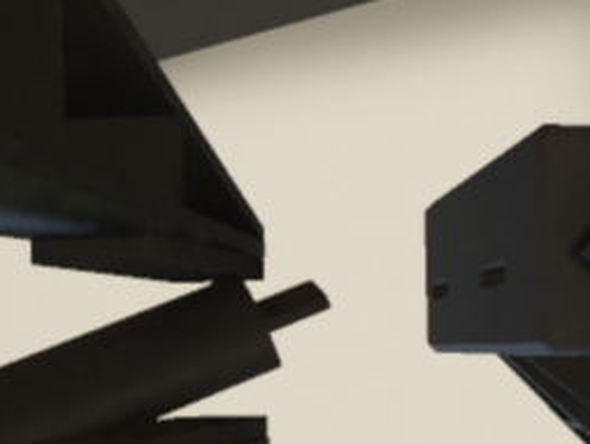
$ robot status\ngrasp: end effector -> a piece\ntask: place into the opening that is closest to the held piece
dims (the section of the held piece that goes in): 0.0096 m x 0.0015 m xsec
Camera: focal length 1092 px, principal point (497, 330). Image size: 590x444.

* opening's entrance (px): (492, 275)
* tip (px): (321, 292)
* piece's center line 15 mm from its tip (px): (174, 352)
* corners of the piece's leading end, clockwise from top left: (311, 278), (327, 294), (332, 308), (316, 291)
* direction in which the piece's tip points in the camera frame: [0.90, -0.38, 0.23]

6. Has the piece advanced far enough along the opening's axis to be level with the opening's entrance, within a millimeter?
no
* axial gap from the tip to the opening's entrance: 16.4 mm
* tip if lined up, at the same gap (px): (324, 277)
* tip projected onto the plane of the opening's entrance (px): (484, 290)
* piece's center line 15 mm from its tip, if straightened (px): (161, 294)

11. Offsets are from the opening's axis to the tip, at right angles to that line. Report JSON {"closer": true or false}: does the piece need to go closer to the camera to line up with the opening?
{"closer": true}

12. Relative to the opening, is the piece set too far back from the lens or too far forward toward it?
Too far back from the lens, 3.2 mm.

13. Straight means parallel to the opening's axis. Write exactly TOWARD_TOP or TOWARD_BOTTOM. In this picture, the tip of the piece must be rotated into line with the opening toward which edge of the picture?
TOWARD_BOTTOM

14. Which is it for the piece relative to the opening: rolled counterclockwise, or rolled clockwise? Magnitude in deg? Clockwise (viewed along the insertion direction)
15° clockwise

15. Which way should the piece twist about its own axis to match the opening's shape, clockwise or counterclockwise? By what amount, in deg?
15° counterclockwise

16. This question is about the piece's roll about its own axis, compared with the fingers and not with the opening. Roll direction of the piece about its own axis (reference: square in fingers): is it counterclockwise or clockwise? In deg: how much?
15° clockwise
